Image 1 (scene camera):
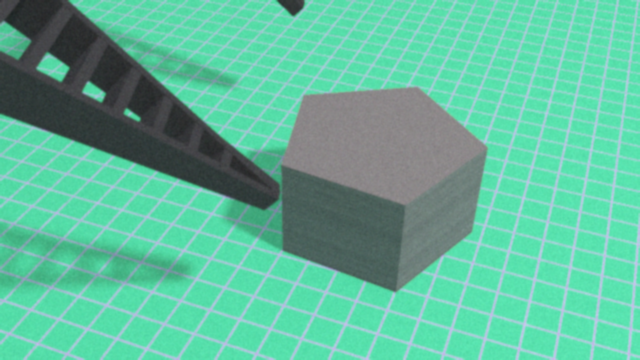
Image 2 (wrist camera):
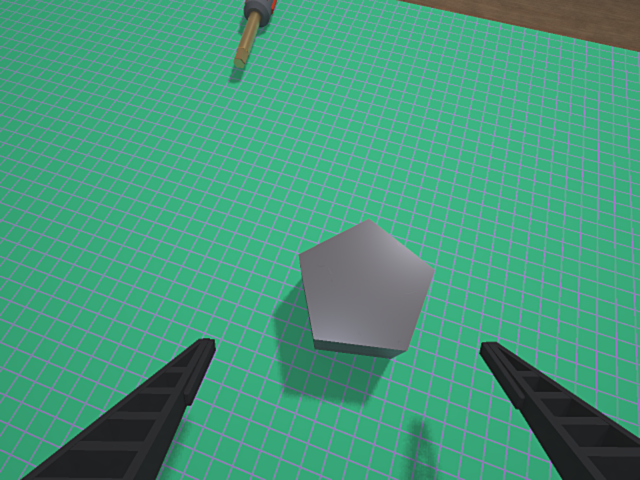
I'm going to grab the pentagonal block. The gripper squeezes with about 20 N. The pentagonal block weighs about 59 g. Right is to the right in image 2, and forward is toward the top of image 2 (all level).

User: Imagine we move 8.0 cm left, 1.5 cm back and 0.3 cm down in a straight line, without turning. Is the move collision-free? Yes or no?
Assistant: Yes
